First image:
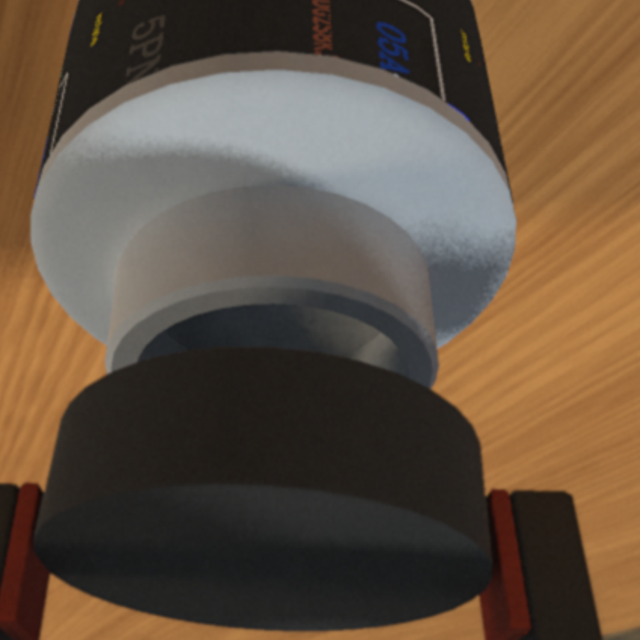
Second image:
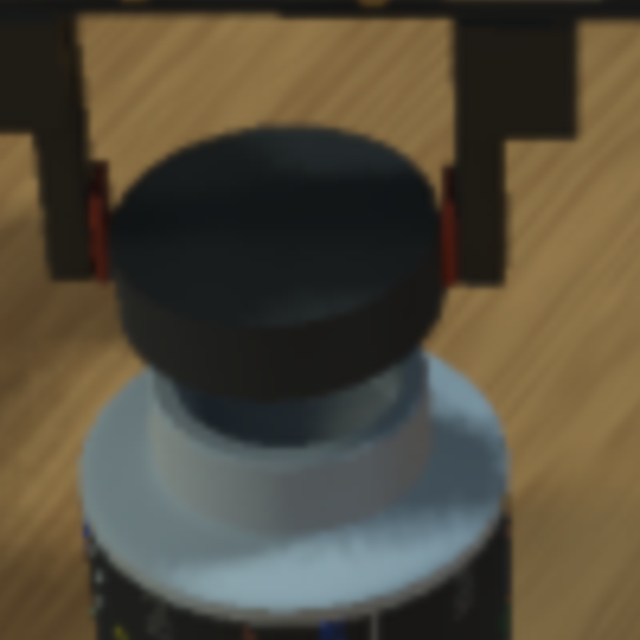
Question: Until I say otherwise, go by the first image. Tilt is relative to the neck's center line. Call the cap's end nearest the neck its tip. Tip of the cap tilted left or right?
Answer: Right

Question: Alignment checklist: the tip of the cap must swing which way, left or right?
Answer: left

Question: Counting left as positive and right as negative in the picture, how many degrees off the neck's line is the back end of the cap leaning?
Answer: 3°

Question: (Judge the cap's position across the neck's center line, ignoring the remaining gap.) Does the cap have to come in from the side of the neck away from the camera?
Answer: No
